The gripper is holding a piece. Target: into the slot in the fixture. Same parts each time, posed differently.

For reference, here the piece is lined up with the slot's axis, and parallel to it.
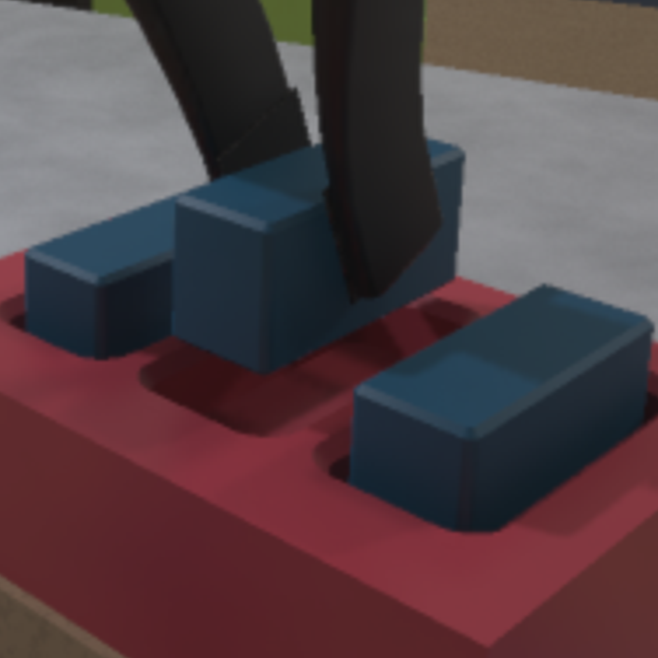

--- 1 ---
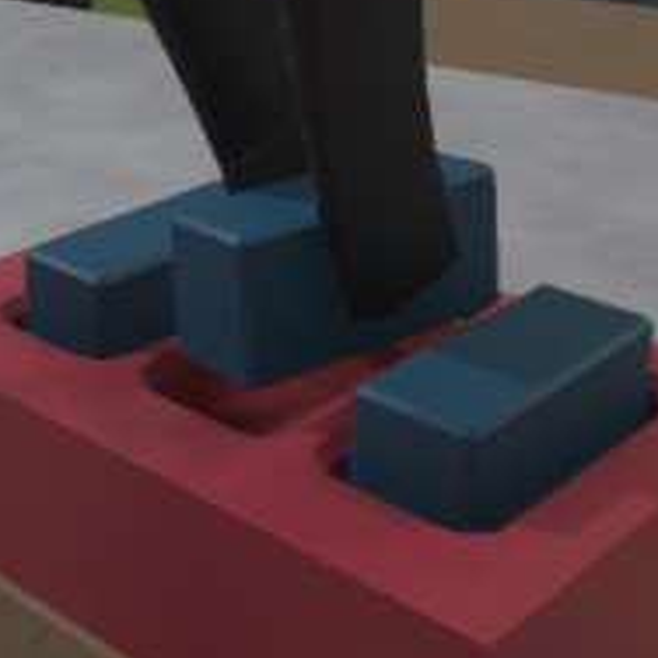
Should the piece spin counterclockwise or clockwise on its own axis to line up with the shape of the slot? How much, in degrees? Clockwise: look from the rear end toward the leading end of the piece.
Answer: counterclockwise, 13.4°
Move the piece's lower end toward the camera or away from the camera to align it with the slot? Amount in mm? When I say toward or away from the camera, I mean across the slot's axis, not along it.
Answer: away, 2.1 mm
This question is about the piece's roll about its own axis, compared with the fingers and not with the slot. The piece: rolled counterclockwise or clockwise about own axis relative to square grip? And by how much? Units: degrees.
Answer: counterclockwise, 0.1°
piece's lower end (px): (342,331)
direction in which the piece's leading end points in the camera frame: [0.10, 0.97, 0.22]
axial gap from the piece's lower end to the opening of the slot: 3.5 mm

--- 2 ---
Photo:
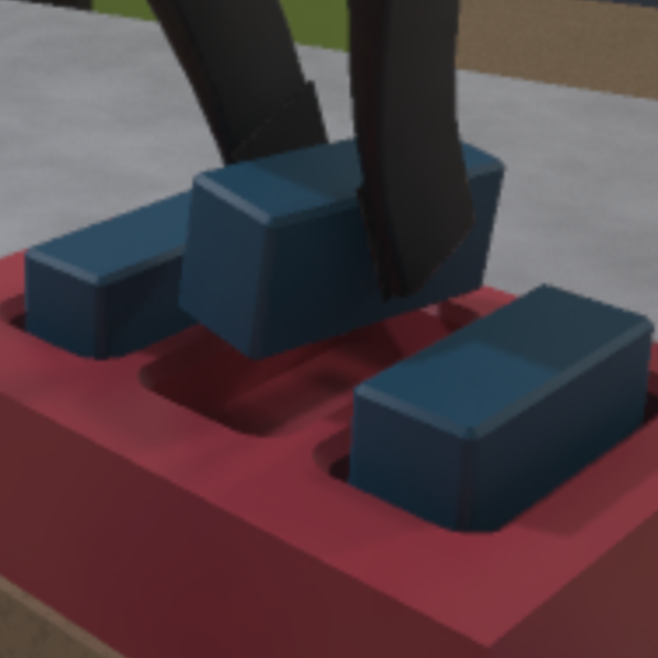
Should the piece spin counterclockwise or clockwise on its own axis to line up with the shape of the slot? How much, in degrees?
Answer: counterclockwise, 9.4°
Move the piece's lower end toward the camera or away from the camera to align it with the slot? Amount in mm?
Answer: toward, 2.7 mm
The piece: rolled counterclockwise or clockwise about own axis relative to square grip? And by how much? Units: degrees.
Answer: clockwise, 8.6°
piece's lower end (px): (333,300)
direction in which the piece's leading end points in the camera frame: [-0.06, 0.93, 0.37]
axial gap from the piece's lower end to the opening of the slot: 5.9 mm

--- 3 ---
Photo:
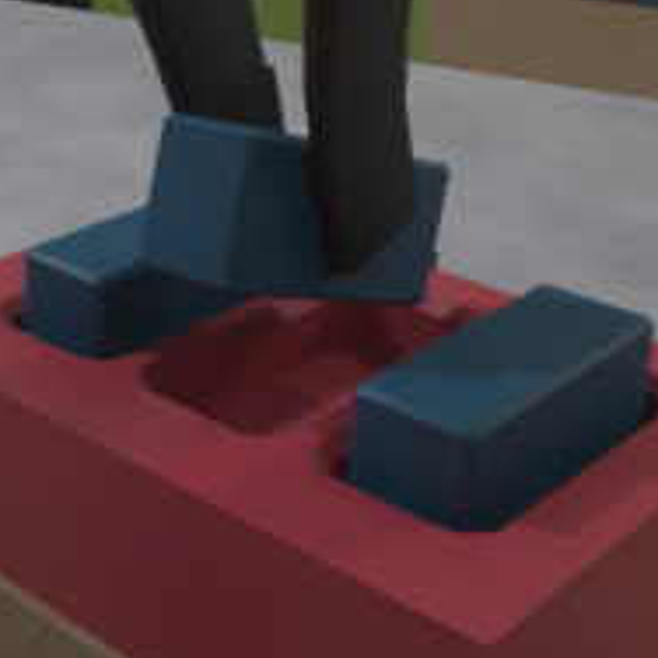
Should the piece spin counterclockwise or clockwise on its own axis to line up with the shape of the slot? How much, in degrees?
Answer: counterclockwise, 3.0°
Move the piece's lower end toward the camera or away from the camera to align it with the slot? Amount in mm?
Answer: away, 3.1 mm
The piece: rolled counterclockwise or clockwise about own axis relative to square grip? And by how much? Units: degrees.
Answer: clockwise, 3.5°
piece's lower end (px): (284,288)
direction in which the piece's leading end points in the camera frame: [-0.19, 0.98, 0.03]
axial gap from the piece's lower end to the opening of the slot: 9.8 mm

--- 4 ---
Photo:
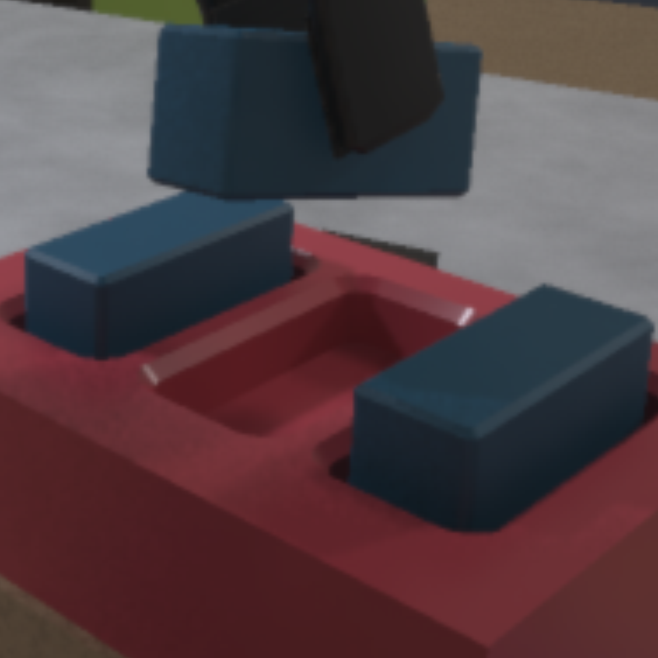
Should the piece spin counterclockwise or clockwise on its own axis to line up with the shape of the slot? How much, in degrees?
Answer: counterclockwise, 10.4°
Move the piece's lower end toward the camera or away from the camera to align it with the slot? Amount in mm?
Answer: away, 3.7 mm
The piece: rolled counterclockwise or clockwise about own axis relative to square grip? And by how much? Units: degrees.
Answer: 0.0°
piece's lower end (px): (311,190)
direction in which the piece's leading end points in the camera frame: [-0.07, 0.99, 0.07]
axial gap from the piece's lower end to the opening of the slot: 24.3 mm

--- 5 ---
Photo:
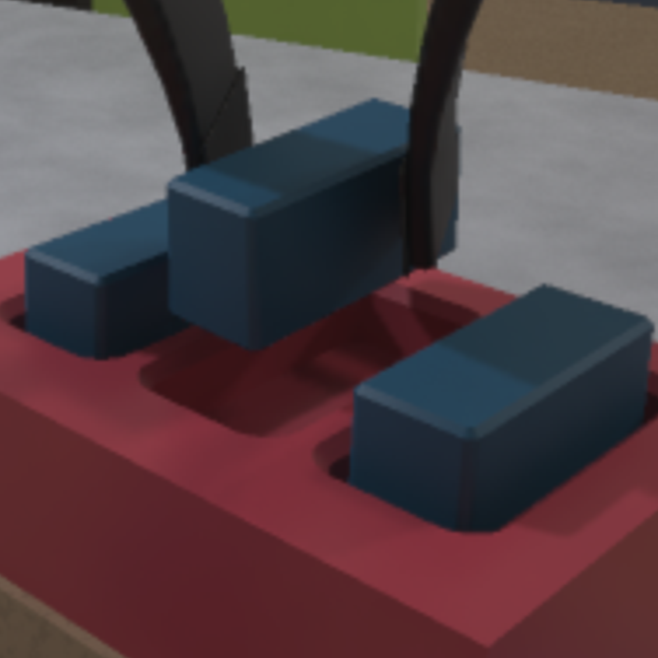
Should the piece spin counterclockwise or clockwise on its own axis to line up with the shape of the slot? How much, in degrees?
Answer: counterclockwise, 3.6°
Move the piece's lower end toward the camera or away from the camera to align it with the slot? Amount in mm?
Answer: toward, 7.0 mm
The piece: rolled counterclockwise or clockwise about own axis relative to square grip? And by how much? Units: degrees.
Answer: clockwise, 25.2°
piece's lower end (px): (317,283)
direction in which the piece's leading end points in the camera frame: [0.06, 0.94, 0.34]
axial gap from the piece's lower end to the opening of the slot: 6.4 mm

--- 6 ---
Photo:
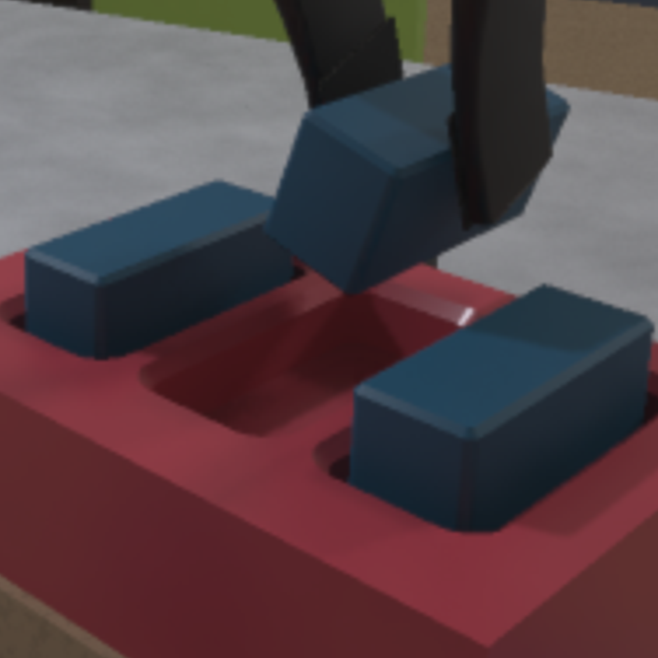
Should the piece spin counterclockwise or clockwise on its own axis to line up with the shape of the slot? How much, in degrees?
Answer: 0.0°
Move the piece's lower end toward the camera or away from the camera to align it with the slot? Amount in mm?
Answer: toward, 14.6 mm
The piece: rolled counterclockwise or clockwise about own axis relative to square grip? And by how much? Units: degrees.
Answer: 0.0°
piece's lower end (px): (396,225)
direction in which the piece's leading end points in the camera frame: [-0.20, 0.84, 0.50]
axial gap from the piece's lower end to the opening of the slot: 13.1 mm
